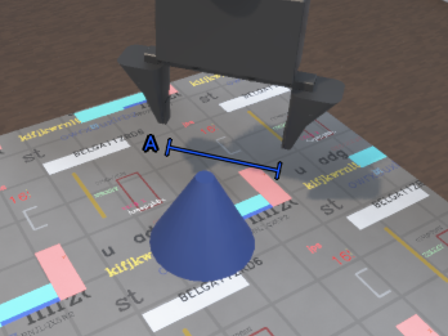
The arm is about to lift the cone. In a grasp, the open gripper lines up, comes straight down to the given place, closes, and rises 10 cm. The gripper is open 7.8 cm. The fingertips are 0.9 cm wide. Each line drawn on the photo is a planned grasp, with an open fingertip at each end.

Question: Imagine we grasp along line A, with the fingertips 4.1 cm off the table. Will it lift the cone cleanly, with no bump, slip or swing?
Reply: No.
